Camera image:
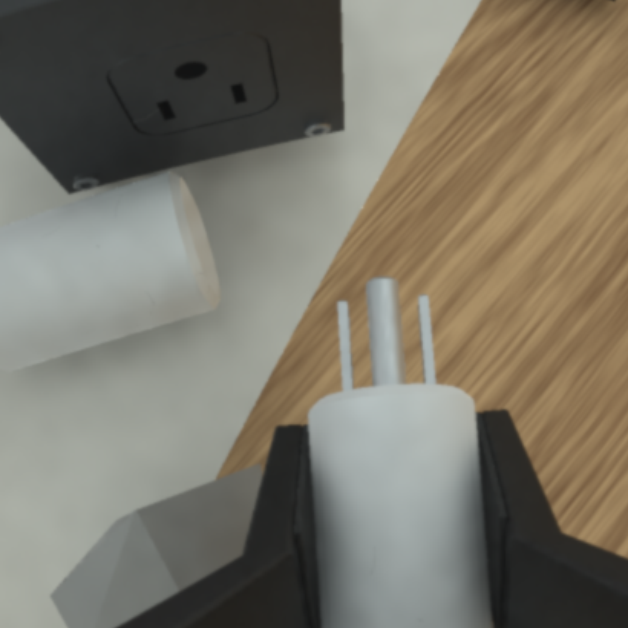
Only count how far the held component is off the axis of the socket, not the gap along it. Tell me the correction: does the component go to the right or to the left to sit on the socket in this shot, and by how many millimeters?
To the left, 22.2 millimeters
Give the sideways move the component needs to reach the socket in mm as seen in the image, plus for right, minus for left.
-22.2 mm
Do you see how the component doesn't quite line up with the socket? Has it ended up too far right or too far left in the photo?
It's ended up too far right.
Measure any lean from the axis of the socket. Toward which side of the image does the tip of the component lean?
Right
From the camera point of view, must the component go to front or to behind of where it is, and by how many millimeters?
To front, 3.3 mm
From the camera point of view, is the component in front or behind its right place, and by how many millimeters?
Behind, 3.3 mm
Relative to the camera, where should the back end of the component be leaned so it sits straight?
Away from the camera
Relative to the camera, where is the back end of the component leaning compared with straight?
Toward the camera
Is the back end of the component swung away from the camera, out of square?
No
